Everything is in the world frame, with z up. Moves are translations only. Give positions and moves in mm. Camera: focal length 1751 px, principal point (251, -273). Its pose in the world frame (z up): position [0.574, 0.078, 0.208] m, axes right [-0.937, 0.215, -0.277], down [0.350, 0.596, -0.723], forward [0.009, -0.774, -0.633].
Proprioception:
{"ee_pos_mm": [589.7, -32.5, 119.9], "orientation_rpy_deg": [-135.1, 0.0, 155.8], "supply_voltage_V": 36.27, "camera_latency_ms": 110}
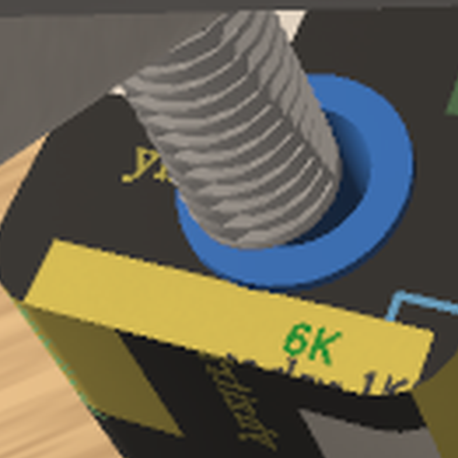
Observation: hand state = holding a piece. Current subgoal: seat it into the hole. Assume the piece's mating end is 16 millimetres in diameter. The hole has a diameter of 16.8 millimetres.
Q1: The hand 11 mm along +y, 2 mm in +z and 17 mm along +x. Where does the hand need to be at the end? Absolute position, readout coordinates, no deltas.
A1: [606.7, -21.5, 121.9]
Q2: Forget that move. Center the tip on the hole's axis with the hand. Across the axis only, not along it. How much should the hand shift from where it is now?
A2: [-1.9, -6.9, 0.0]
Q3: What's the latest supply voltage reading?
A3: 36.27 V
